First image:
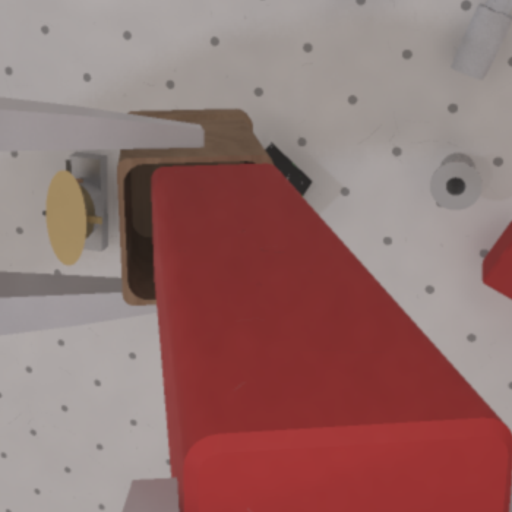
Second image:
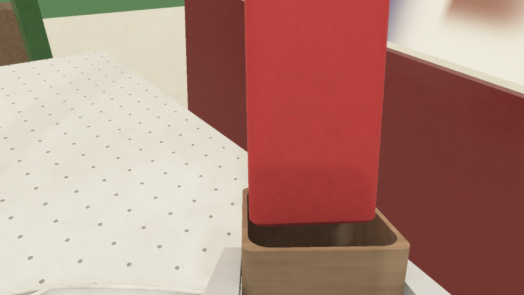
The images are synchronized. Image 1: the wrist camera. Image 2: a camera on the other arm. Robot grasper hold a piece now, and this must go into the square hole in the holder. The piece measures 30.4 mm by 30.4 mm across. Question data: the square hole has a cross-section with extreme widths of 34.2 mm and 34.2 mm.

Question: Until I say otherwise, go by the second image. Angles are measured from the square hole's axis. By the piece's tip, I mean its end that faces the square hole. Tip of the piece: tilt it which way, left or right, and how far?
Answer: 2° to the left
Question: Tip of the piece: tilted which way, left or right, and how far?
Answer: 2° to the right
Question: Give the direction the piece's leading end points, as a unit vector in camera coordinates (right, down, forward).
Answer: [0.01, 0.98, 0.22]
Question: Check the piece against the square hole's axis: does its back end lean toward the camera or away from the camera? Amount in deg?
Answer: Away, 1°
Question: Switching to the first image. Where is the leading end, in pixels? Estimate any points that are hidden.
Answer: [216, 226]
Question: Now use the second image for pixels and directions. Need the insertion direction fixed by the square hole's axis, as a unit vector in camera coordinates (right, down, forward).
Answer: [-0.02, 0.97, 0.24]
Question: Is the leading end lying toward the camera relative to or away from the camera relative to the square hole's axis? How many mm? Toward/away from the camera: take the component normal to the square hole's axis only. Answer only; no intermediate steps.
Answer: Away, 4 mm
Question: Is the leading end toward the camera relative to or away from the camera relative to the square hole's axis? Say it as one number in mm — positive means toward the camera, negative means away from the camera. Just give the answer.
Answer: -4
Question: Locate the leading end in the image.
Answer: [303, 202]
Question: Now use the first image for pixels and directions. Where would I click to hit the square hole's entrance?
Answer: [196, 232]
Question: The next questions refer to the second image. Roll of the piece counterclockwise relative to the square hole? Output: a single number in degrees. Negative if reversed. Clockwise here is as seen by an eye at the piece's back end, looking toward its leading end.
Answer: 0
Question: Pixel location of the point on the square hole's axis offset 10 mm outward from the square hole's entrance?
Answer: [314, 176]
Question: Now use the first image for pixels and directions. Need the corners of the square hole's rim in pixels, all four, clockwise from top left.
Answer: [122, 164], [267, 160], [266, 295], [128, 300]
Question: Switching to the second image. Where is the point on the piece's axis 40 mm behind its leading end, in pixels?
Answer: [306, 52]
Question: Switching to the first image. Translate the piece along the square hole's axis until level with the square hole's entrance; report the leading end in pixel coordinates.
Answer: [215, 225]
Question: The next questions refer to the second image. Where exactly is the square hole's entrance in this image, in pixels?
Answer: [312, 212]
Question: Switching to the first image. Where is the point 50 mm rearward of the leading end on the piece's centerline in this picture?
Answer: [243, 298]
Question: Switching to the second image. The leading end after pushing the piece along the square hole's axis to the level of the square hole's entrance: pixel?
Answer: [303, 205]
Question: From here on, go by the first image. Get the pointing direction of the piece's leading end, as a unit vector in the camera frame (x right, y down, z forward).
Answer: [-0.09, -0.25, 0.96]
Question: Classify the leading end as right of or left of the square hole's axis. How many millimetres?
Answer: Right, 5 mm
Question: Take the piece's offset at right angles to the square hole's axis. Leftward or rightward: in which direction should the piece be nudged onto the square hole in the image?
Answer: Leftward
